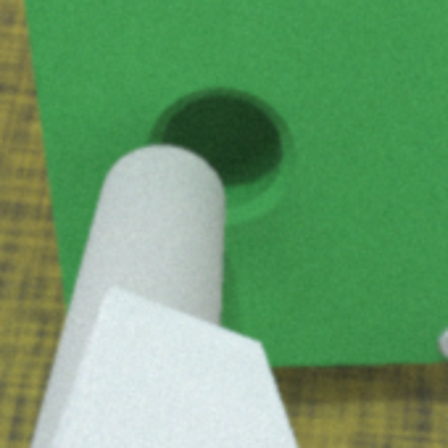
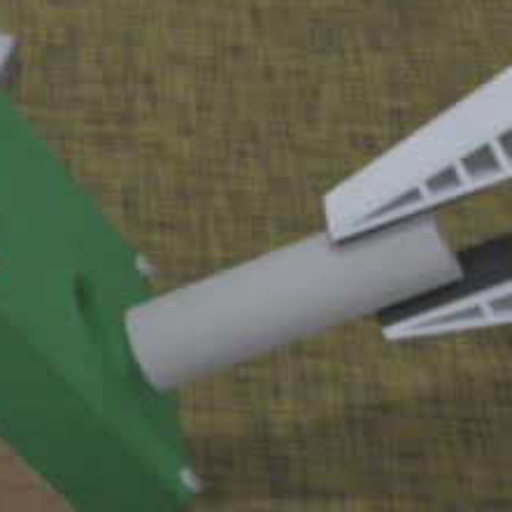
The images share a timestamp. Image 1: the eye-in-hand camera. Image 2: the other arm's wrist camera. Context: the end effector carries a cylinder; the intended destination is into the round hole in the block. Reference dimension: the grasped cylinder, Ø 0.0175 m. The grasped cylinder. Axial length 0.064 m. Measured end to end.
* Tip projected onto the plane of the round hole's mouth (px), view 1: (167, 179)
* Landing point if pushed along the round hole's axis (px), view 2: (112, 362)
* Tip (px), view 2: (145, 349)

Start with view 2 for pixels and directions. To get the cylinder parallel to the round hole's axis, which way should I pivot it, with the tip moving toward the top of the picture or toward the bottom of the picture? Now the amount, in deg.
1° down
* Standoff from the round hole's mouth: 7.7 mm

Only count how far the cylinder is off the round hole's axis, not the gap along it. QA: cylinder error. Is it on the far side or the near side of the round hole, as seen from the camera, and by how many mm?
Near side, 2.6 mm
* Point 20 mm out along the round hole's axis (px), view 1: (218, 221)
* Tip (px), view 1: (164, 202)
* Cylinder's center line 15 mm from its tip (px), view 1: (155, 255)
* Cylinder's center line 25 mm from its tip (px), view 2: (256, 306)
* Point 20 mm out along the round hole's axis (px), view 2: (185, 288)
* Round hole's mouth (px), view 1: (221, 158)

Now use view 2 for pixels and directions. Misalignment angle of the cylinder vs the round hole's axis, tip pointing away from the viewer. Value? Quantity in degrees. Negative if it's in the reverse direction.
0
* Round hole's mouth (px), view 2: (99, 323)

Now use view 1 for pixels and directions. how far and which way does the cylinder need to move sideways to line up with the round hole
7.7 mm right

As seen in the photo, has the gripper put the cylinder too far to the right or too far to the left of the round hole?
It has put it too far to the left.
